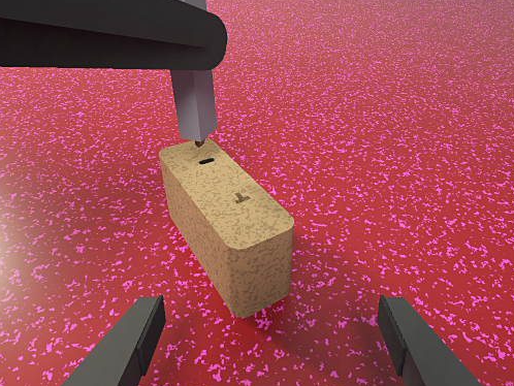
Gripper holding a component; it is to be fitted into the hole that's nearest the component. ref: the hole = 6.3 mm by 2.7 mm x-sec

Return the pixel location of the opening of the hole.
[206, 161]
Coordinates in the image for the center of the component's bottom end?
[200, 144]
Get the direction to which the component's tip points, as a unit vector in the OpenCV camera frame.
[0.00, 0.84, 0.54]
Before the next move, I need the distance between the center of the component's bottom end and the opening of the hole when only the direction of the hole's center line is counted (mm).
10.2 mm
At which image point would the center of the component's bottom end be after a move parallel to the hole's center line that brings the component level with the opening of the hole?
[203, 168]
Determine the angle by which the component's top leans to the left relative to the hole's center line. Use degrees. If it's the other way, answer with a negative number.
1
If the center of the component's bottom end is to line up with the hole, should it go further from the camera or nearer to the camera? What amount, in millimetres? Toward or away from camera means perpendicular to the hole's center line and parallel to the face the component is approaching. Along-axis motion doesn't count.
further, 4.9 mm
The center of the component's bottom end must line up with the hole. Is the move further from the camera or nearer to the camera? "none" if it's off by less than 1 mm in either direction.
further
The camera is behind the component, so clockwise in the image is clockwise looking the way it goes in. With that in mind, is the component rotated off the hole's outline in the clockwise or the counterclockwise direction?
It's rotated off in the counterclockwise direction.
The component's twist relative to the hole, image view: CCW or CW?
CCW
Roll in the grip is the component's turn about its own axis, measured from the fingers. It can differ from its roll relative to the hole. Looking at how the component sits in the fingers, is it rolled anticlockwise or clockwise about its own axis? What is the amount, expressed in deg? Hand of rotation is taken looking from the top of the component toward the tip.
Unclear from this view: somewhere between 7 degrees clockwise and 25 degrees anticlockwise. I'd look again from closer, or from another side.
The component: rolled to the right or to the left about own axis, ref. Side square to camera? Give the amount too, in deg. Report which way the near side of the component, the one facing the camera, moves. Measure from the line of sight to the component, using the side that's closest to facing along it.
Unclear from this view: probably between 60 degrees left and 28 degrees left. I'd look again from closer, or from another side.
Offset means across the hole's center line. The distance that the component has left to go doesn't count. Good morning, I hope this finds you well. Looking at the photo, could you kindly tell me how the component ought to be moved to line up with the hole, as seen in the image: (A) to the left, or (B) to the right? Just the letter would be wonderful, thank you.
B
